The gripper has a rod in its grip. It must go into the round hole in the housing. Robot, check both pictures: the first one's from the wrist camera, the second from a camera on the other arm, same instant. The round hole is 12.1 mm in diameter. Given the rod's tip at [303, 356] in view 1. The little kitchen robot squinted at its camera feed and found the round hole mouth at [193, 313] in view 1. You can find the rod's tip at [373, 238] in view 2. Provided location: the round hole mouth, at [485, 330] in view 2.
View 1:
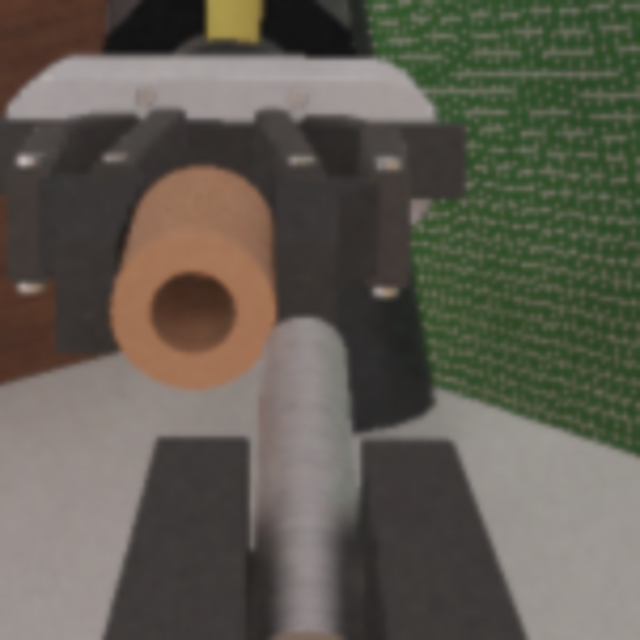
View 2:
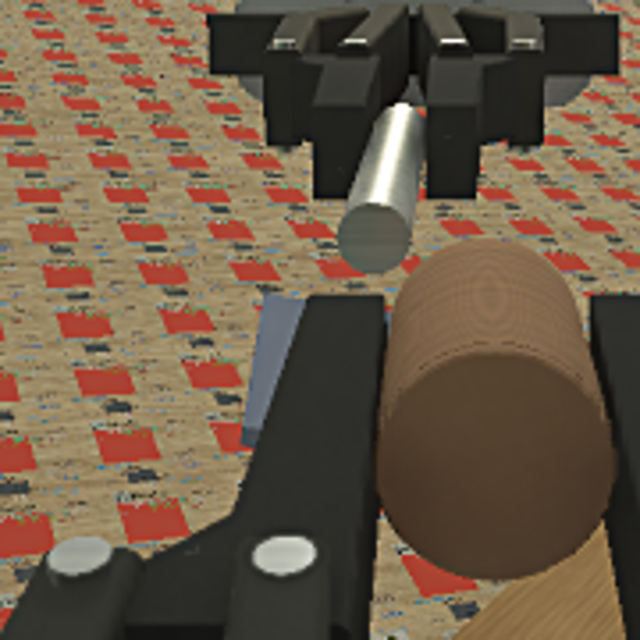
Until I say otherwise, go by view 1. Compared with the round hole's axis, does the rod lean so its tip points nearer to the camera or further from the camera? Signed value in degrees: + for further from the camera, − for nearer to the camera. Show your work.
If it were straight, the rod would be seen about 22° from end-on
It's seen about 22° from end-on
Its tail end leans 22 - 22 = 0°
Answer: 0

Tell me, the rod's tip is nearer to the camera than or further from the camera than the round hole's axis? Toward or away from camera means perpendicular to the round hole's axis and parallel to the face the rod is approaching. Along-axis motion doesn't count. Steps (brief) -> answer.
View 1: tip at [303, 356], round hole at [193, 313]
View 2: tip at [373, 238], round hole at [485, 330]
Let g be the gap along the axis, d the offset away from view 1's camera, and s the offset to the right in view 1
s ≈ 14.6 mm
In view 1 it looks 3.6 mm out along the axis: 0.35 g + 0.93 d - 0.09 s = 3.6
In view 2 it looks 13.4 mm out along the axis: 0.35 g - 0.94 d + 0.04 s = 13.4
Solving: g = 25.3 mm, d = -4.2 mm
Answer: Nearer

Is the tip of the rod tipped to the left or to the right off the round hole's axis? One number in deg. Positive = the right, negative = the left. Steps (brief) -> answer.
Tip at [303, 356]
50 mm back along its center line: [306, 560]
If it were straight, that would be at [315, 560]
The difference has a component of 9.5 px to the left
At about 10.85 px/mm, that's 9.5 / 10.85 = 0.9 mm
Its tail end leans asin(0.9 / 50) = 1° that way, so its tip points to the right
Answer: 1
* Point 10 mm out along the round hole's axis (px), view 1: [189, 339]
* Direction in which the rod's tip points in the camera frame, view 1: [0.04, -0.22, 0.98]
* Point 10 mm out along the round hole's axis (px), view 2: [483, 302]
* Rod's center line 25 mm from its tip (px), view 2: [385, 192]
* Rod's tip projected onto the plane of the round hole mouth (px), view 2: [361, 299]
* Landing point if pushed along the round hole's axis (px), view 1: [299, 288]
